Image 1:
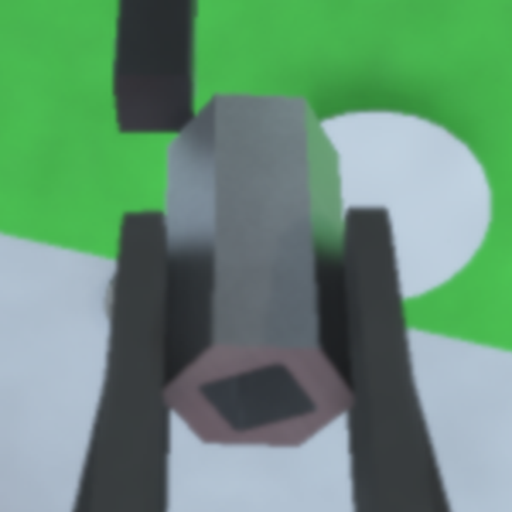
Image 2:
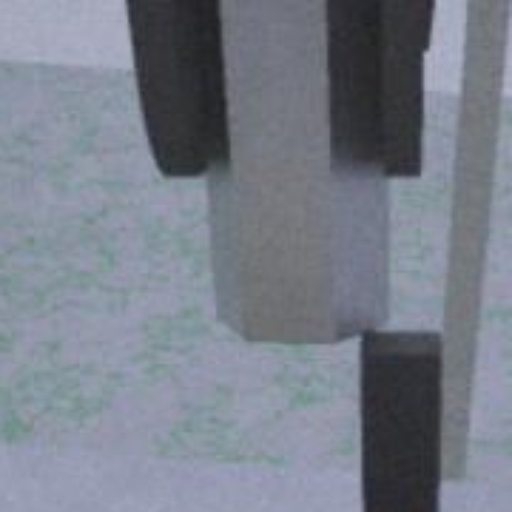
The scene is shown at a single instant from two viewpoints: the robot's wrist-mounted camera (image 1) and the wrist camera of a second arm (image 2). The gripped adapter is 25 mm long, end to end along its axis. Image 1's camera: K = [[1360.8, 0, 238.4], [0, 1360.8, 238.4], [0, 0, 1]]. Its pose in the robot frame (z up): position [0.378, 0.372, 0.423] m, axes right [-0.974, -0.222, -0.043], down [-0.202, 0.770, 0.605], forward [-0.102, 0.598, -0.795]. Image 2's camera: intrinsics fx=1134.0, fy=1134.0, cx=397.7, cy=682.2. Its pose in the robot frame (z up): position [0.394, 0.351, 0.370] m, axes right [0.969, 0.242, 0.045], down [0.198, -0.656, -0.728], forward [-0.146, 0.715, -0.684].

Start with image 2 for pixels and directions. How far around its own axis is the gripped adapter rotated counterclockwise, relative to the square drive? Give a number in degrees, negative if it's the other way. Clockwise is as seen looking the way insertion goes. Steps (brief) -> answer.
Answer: Across its leading end, its midline runs from (230,332) to (372,316)
Matched to the square drive, that would run from (227,324) to (378,324)
So it's rolled about 25° counterclockwise
=> 25
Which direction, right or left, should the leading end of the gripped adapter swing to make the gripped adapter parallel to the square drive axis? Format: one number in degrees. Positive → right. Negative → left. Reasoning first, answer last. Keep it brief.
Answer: Leading end at (302,324)
20 mm back along its center line: (290,43)
If it were straight, that would be at (290,43)
The difference has a component of 0.0 px left
At about 13.86 px/mm, that's 0.0 / 13.86 = 0.0 mm
Its back end leans asin(0.0 / 20) = 0° that way
=> 0
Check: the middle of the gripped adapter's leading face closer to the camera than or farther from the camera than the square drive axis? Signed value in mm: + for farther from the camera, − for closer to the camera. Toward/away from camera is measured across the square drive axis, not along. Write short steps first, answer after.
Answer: Image 2: leading end at (302,324), square drive at (401,342)
Image 1: leading end at (253,147), square drive at (154,104)
Let g be the gap along the axis, d the offset away from image 2's camera, and s the offset to the right in image 2
s ≈ -7.8 mm
In image 2 it looks 1.4 mm out along the axis: 0.97 g + 0.26 d + 0.01 s = 1.4
In image 1 it looks 3.0 mm out along the axis: 0.69 g + 0.72 d + 0.1 s = 3.0
Solving: g = 0.2 mm, d = 5.1 mm
=> 5.1
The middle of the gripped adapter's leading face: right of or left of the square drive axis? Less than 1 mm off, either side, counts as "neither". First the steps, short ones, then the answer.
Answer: Leading end at (302,324), square drive at (401,342)
Gap along the axis ≈ 0.2 mm
Pushed straight on, it lands at (302,326)
Its miss has a component of 97.7 px left
Scale that way ≈ 12.54 px/mm
Offset = 97.7 / 12.54 = 7.8 mm
=> left
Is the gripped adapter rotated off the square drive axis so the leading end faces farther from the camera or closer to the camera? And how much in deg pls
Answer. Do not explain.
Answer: 0 degrees
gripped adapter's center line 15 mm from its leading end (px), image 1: (256,286)
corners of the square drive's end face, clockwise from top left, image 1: (111,76), (191,74), (195,132), (118,133)
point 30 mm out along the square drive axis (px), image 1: (138,416)
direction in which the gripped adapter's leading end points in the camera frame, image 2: [0.00, 0.85, 0.52]
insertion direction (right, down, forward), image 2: [0.00, 0.85, 0.52]
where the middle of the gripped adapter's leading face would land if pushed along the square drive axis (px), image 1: (253,145)
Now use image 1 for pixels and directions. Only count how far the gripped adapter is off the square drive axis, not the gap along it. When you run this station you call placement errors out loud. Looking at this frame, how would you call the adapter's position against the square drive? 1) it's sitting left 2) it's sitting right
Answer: 2
